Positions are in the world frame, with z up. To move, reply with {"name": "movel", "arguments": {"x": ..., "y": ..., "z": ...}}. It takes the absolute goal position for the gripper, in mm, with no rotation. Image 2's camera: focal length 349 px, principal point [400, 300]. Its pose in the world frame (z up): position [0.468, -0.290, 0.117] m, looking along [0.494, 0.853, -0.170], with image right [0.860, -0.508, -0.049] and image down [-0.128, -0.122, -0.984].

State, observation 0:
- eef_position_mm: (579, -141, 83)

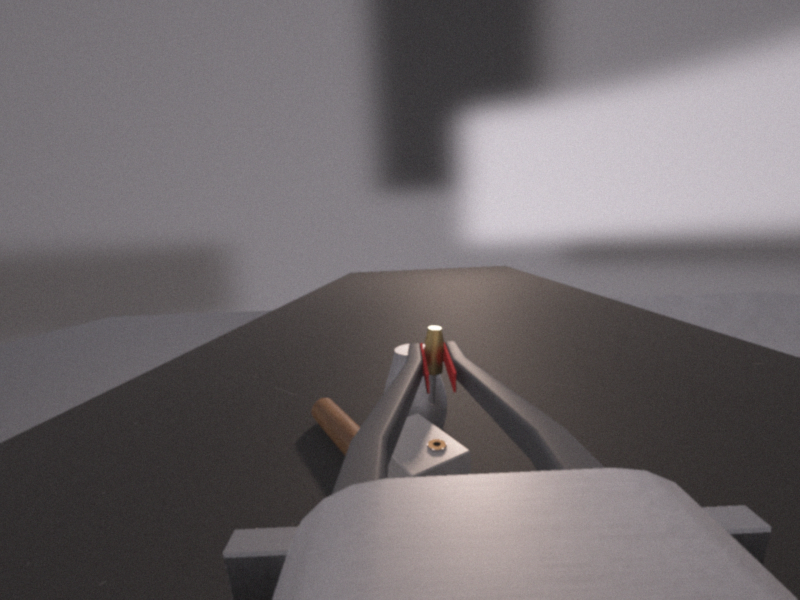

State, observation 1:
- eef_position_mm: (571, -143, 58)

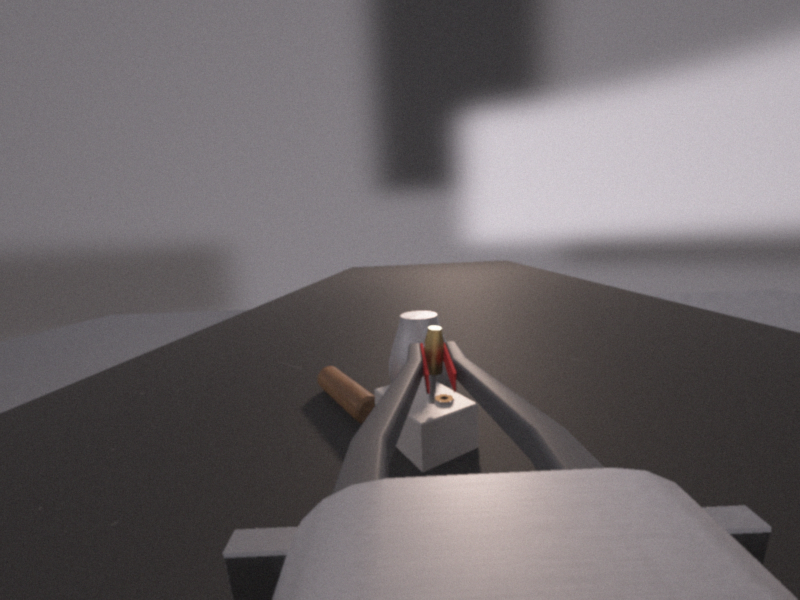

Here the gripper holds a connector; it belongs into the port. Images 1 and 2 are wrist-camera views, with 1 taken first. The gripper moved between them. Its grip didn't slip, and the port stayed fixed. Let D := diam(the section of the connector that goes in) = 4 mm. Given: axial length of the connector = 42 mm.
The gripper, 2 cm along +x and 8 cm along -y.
{"name": "movel", "arguments": {"x": 591, "y": -223, "z": 58}}

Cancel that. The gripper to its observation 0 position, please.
{"name": "movel", "arguments": {"x": 579, "y": -141, "z": 83}}
